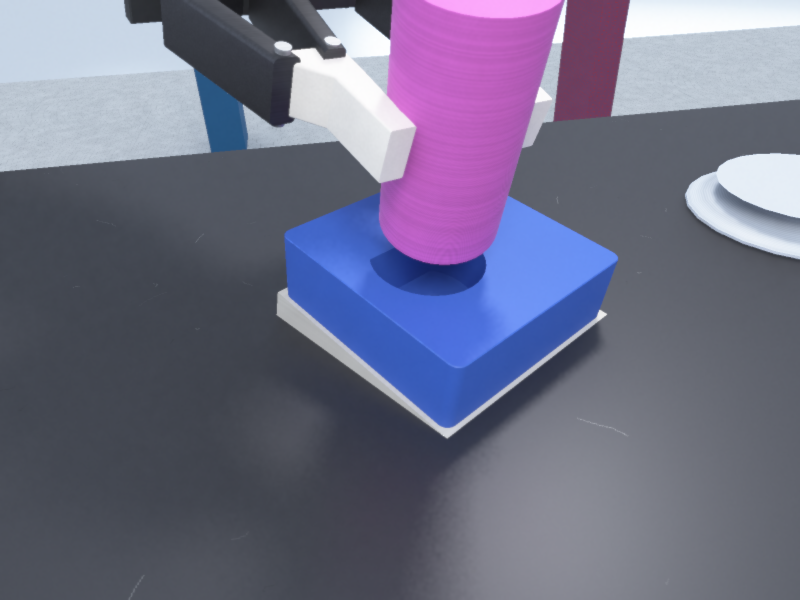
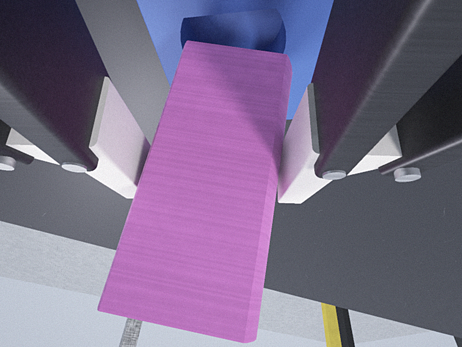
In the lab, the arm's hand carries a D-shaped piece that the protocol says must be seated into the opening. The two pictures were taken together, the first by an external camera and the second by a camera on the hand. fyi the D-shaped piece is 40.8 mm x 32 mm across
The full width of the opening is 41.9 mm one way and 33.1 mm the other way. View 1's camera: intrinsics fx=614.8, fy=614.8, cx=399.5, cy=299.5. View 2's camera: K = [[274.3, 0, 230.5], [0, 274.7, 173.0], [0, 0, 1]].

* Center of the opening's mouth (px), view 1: [427, 258]
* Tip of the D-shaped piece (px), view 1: [438, 218]
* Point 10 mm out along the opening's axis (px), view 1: [430, 235]
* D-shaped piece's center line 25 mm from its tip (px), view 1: [448, 161]
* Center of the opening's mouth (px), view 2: [232, 44]
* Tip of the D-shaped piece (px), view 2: [236, 72]
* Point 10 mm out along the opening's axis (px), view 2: [231, 60]
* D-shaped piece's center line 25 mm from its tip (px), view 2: [222, 130]
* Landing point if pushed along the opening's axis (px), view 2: [238, 45]
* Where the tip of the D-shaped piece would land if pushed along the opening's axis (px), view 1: [433, 257]
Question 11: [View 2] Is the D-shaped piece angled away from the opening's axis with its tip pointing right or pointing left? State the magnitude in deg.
7° right
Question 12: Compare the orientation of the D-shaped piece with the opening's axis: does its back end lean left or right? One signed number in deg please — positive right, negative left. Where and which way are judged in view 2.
-7
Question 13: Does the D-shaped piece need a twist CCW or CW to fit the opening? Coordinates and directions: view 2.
It needs an 8° twist CCW.
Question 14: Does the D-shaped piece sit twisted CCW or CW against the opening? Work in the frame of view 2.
It sits twisted 8° CW.
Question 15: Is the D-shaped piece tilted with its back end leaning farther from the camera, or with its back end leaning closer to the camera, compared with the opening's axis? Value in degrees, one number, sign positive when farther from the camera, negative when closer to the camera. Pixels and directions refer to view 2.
11
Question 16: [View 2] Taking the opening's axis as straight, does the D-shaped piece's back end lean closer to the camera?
No
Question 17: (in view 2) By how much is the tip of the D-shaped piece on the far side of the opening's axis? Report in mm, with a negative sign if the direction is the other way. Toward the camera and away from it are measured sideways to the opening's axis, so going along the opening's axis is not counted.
0.4
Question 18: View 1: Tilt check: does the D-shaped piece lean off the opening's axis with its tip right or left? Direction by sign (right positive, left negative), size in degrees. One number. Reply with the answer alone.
-2
